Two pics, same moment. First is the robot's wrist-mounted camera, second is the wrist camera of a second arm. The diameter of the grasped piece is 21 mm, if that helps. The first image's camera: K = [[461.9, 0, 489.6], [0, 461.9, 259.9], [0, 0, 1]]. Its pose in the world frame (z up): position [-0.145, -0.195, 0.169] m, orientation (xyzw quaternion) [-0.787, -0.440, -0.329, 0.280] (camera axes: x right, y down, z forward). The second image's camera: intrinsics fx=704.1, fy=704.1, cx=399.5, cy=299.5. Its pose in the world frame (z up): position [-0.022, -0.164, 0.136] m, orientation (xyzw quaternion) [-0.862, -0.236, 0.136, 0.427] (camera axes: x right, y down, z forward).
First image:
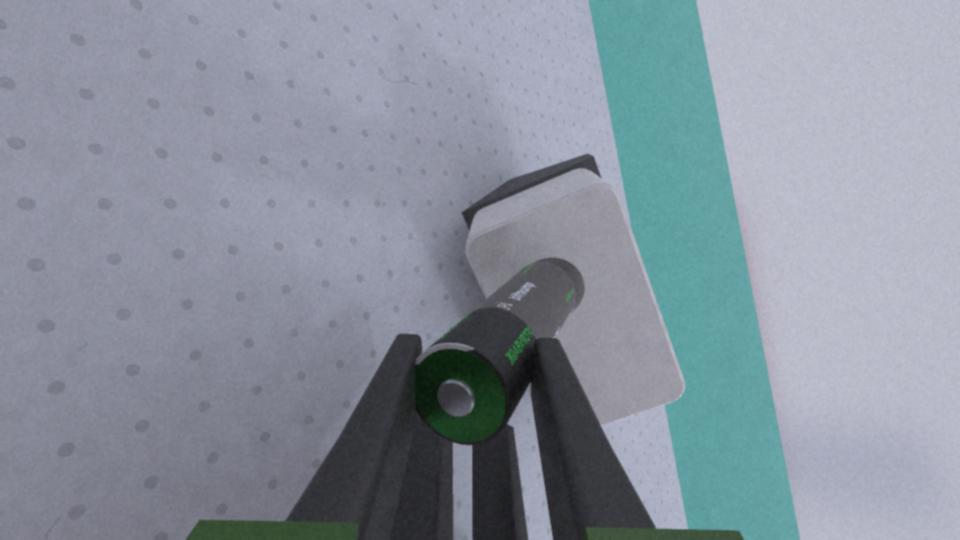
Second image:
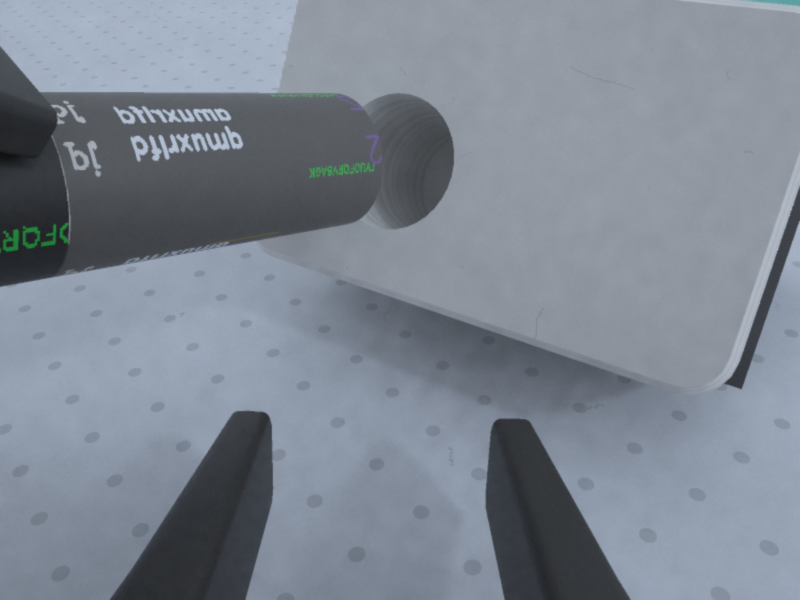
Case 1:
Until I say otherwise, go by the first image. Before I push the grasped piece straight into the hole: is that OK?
Not yet. Swing the grasped piece's rear end 16° to the right and 9° away from the viewer, pivoting on its leading end. Shift the grasped piece 2.7 mm to the right and 3.6 mm away from the viewer. Then slide it straight in.
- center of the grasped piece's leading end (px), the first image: (543, 292)
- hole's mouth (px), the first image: (551, 289)
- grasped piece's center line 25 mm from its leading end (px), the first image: (522, 317)
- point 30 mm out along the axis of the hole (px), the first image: (561, 327)
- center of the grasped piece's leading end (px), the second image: (337, 160)
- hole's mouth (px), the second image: (391, 161)
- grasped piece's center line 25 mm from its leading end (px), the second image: (204, 172)
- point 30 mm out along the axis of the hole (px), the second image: (287, 128)
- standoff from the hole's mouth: 10.4 mm
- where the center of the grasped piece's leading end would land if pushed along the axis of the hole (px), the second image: (369, 169)
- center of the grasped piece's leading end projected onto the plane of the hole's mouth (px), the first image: (541, 281)
